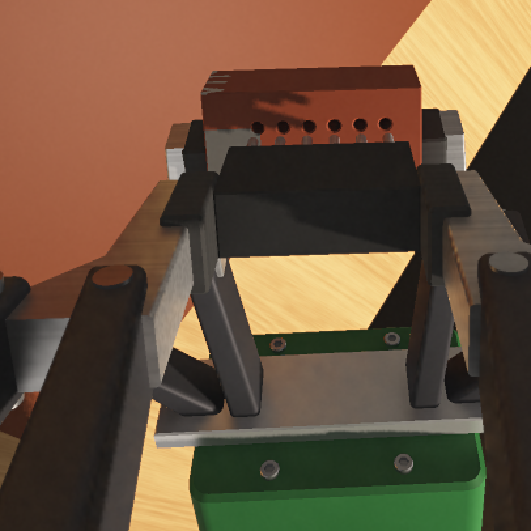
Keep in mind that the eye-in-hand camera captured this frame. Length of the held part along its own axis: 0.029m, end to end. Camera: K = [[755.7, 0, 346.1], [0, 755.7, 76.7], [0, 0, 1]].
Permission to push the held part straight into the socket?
Yes. It's lined up and straight, so push it straight in.
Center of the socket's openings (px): (321, 138)
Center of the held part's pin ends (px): (321, 152)
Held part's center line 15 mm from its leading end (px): (319, 185)
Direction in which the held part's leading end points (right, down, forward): [-0.02, -0.28, 0.96]
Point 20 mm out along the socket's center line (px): (320, 179)
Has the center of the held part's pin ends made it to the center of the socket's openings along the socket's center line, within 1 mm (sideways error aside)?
No
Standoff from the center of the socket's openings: 8 mm
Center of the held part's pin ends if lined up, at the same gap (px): (321, 152)
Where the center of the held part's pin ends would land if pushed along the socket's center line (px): (321, 138)
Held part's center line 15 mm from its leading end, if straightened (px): (319, 185)
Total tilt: 0°
